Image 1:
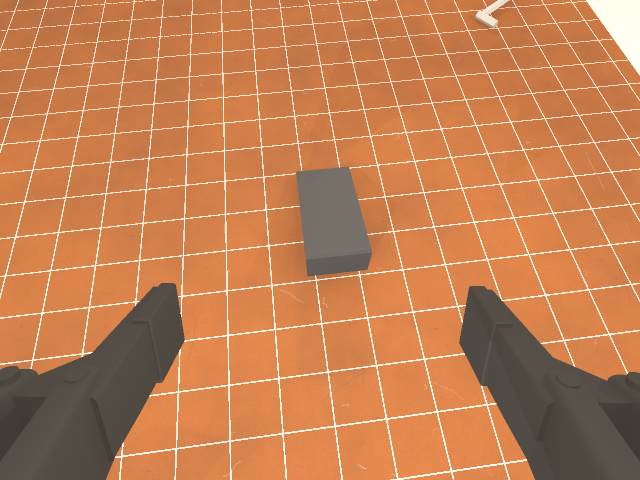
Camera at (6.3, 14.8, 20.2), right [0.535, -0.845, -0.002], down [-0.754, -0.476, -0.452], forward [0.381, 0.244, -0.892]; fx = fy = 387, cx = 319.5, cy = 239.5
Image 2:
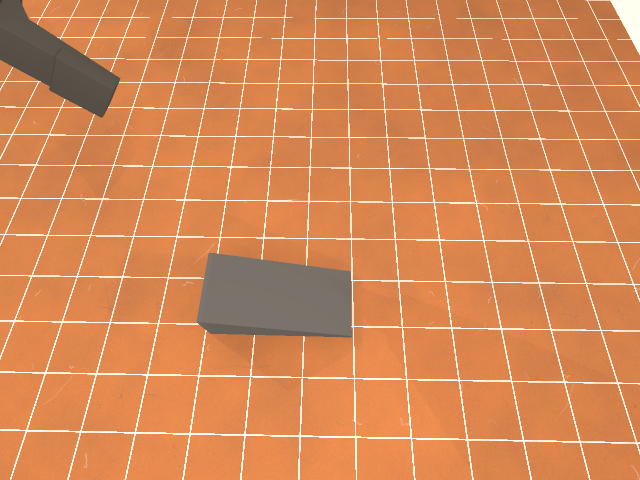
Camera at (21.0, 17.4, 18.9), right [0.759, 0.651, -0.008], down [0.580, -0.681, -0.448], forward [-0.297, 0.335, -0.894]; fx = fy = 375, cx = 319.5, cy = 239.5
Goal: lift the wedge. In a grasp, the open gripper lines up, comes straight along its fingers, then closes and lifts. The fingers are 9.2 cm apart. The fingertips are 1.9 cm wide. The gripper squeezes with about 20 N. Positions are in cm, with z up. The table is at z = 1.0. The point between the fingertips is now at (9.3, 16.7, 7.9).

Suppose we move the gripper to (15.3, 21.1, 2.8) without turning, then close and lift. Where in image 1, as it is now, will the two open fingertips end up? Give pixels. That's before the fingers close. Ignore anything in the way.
(225, 203) and (398, 204)

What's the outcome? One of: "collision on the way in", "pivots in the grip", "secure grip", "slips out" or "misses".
secure grip
